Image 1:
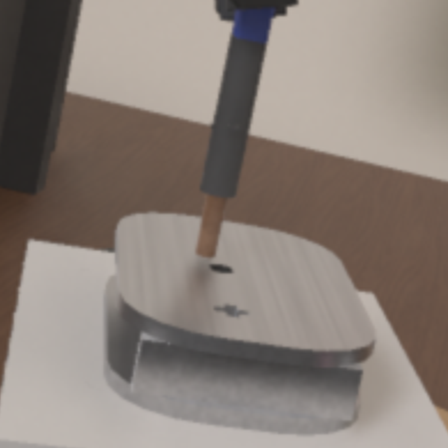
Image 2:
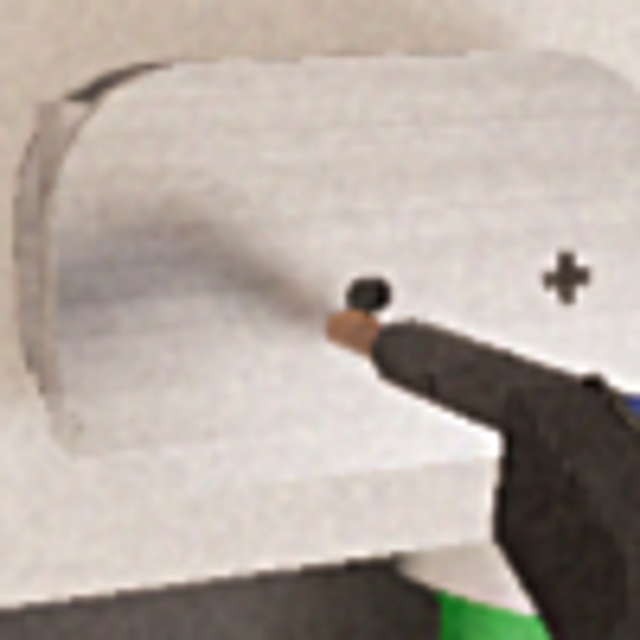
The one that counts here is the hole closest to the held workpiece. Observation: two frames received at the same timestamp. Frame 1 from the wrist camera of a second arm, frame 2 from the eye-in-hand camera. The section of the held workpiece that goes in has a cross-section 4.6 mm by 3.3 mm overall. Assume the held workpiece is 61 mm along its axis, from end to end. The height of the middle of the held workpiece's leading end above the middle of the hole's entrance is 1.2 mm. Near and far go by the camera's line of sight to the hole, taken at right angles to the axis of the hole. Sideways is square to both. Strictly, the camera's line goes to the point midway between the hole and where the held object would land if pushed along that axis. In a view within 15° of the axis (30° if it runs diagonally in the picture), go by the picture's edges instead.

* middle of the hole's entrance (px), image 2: [369, 295]
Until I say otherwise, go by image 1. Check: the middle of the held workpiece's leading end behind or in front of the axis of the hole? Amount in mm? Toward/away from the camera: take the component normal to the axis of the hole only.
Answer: behind, 2.8 mm
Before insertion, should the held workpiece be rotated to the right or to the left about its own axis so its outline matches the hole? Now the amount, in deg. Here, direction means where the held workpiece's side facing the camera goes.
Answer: Hard to tell from this view: probably between 22° left and 13° right. A closer look or another angle would help.
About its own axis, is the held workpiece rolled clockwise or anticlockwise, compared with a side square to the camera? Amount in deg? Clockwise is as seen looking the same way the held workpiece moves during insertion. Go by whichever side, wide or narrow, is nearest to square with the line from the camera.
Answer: Hard to tell from this view: probably between 15° clockwise and 24° anticlockwise. I'd look again from closer, or from another side.
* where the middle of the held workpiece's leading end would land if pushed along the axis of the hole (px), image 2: [339, 326]
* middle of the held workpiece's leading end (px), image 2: [346, 328]
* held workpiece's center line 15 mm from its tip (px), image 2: [434, 364]
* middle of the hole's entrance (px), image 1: [221, 268]
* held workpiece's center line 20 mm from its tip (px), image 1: [228, 137]
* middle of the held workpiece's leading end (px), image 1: [205, 254]
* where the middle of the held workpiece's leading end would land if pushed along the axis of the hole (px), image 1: [203, 260]
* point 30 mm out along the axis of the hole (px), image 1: [258, 92]
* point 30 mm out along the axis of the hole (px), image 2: [579, 364]
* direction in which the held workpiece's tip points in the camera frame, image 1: [-0.22, 0.96, 0.17]
